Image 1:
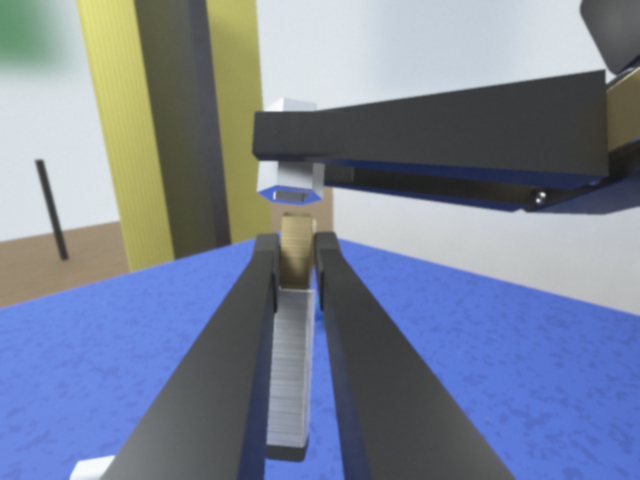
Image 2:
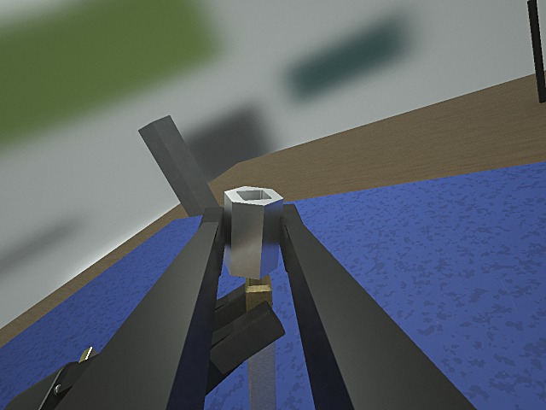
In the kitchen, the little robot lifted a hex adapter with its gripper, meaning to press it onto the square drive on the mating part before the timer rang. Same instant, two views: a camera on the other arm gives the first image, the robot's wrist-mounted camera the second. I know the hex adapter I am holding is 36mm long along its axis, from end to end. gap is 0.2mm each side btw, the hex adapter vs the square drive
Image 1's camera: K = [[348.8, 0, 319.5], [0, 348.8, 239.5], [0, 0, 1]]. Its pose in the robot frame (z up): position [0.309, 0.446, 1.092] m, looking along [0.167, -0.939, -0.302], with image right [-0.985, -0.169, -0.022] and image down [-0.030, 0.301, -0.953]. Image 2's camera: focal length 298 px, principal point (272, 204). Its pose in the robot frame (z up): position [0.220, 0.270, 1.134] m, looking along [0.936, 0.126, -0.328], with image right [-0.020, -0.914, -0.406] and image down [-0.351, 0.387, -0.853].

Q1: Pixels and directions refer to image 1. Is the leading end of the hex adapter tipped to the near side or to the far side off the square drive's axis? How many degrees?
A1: 5 degrees to the near side
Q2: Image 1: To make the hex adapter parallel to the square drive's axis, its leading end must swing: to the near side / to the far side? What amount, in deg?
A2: 5 degrees to the far side
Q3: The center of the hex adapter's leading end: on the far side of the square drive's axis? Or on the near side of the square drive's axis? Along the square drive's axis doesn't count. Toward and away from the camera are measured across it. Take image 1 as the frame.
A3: Near side
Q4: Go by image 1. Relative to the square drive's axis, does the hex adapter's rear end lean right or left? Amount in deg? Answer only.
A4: 1 degree right
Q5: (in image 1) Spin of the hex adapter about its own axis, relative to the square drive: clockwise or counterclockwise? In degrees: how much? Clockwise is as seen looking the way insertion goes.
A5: 17 degrees counterclockwise
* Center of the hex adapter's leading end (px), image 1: (290, 196)
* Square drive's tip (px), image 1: (299, 214)
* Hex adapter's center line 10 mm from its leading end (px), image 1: (292, 173)
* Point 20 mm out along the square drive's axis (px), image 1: (301, 167)
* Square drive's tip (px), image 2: (258, 280)
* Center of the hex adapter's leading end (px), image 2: (250, 264)
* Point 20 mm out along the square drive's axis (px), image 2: (256, 243)
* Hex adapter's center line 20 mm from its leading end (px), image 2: (252, 227)
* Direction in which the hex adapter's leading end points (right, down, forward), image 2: [-0.07, 0.94, 0.34]
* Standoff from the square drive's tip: 6.7 mm
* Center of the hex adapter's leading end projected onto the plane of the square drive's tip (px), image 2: (250, 276)
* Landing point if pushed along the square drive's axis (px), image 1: (289, 212)
